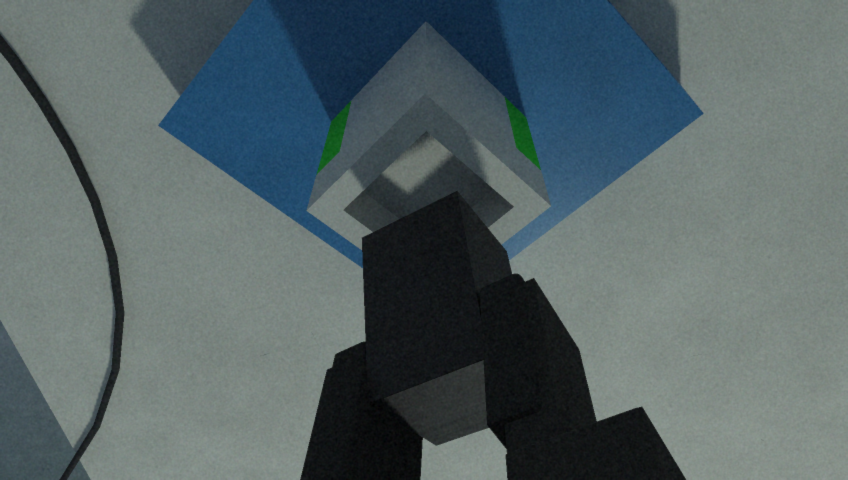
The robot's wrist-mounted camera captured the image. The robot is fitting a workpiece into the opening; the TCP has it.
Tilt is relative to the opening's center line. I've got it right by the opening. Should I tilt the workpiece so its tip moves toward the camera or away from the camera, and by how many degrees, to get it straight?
Tip away from the camera, 12°
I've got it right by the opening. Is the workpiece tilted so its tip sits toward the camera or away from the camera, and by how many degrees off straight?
Tip toward the camera, 12°
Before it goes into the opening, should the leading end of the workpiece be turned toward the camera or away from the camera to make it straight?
away
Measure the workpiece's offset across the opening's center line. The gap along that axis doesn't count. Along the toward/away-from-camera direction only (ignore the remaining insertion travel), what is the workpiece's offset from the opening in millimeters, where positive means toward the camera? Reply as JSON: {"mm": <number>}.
{"mm": -3.5}
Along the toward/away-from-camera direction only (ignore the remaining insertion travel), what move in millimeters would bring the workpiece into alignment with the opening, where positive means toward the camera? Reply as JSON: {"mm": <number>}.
{"mm": 3.5}
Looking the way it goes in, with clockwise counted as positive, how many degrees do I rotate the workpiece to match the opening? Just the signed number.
-15
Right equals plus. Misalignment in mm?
1.7 mm
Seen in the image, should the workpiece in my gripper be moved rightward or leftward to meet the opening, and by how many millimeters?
Leftward, 1.7 mm
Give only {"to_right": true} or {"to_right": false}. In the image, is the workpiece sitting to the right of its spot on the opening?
{"to_right": true}
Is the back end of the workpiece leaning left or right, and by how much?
Right, 6°
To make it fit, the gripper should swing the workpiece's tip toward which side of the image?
Right
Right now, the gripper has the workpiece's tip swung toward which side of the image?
Left
